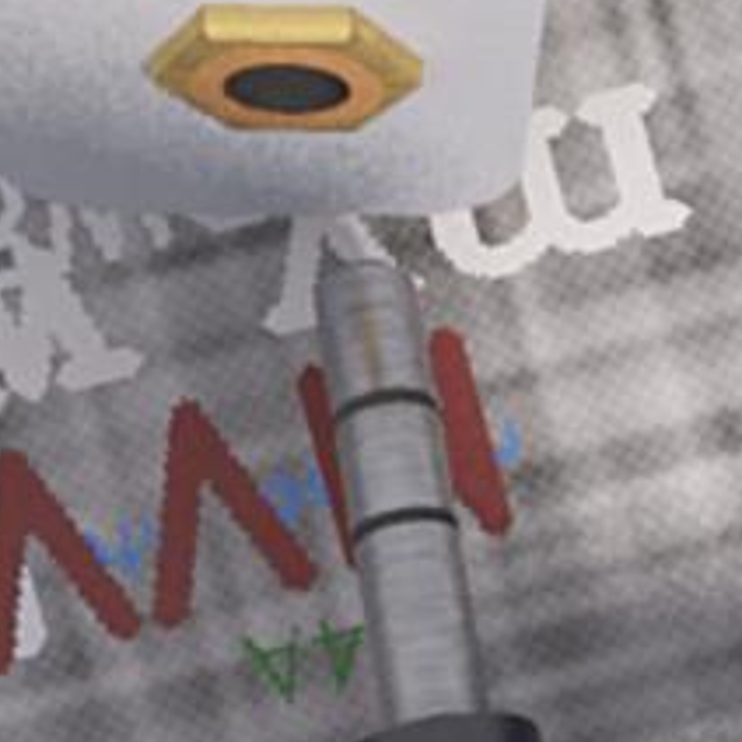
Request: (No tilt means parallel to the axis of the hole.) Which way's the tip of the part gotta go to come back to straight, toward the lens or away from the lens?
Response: Toward
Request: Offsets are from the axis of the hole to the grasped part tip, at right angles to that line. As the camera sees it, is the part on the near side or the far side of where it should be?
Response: the far side
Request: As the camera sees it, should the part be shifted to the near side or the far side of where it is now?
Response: the near side
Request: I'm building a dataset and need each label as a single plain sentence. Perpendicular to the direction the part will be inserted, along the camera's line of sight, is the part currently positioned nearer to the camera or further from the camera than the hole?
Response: It is positioned further from the camera.
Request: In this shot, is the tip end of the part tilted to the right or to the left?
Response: It's tilted to the left.
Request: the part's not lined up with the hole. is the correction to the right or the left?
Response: to the left
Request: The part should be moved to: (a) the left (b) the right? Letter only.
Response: a
